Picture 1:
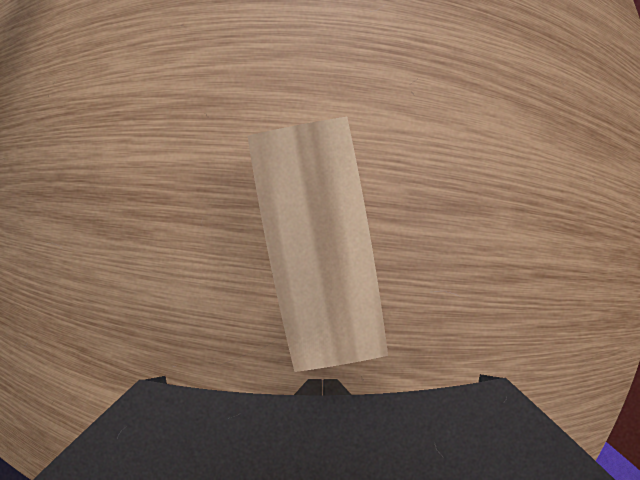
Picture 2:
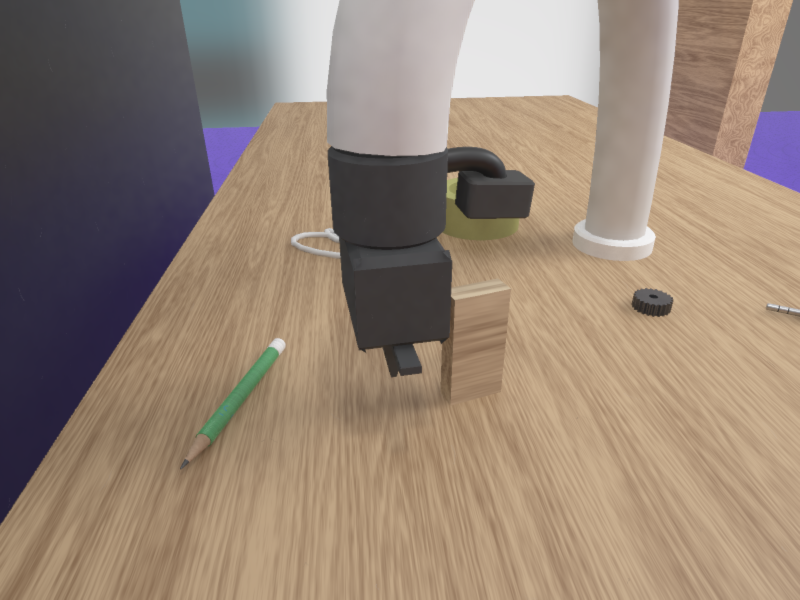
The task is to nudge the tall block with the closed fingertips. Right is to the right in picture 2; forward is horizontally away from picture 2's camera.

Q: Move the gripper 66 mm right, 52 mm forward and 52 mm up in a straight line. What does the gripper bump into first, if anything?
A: The tall block
